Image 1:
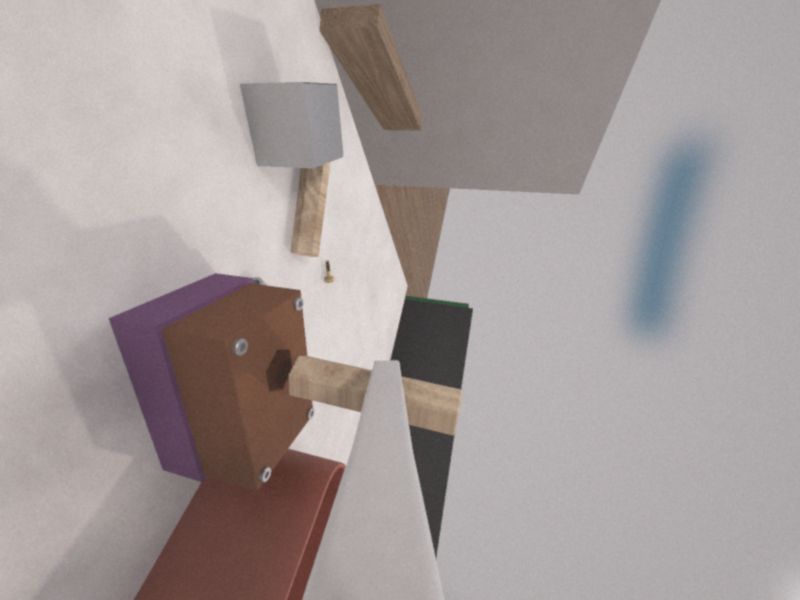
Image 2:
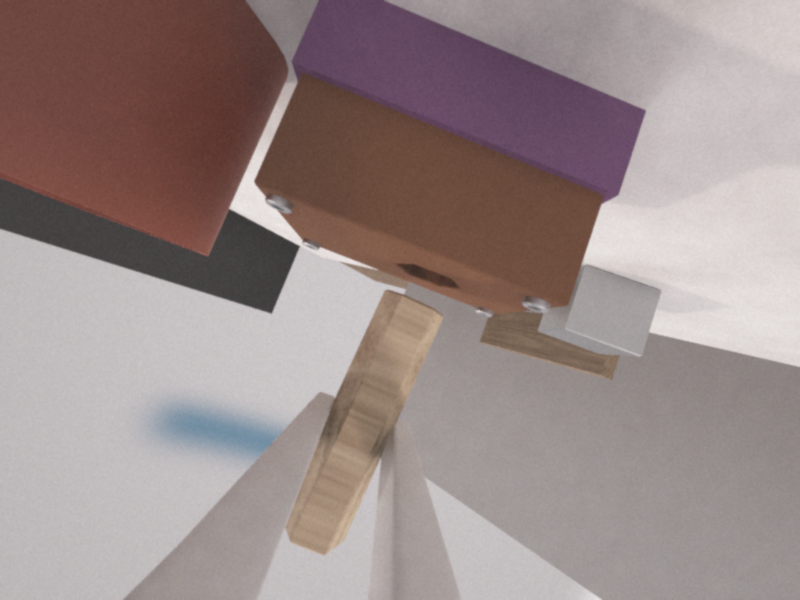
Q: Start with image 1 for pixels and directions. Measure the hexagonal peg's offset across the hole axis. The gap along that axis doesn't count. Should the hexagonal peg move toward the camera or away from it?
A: toward

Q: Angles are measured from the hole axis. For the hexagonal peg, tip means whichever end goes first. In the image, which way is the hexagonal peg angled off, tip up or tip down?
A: Tip up

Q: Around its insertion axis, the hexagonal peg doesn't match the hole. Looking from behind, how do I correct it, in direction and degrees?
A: Counter-clockwise by 2°

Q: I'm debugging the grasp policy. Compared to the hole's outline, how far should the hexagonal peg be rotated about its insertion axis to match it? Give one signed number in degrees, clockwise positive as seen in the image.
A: -2°

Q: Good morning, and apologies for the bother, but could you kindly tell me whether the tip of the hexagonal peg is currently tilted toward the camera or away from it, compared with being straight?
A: Toward
